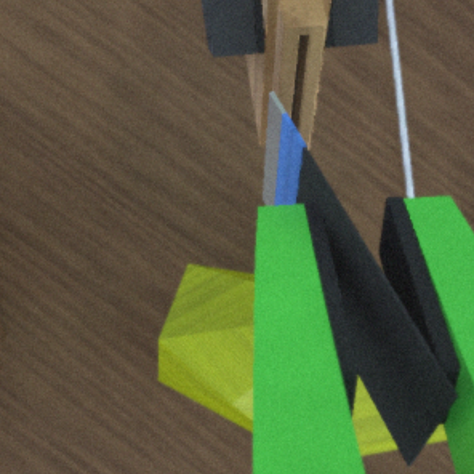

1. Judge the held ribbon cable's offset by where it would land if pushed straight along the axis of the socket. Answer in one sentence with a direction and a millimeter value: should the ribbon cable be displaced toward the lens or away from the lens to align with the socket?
It should be displaced 4.0 mm toward the lens.
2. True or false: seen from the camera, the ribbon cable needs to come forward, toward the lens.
True
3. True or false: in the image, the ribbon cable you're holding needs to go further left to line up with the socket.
False
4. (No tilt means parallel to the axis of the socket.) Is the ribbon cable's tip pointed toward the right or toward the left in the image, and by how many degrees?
Toward the left, 17°
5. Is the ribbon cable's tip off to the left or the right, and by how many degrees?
The left, 17°
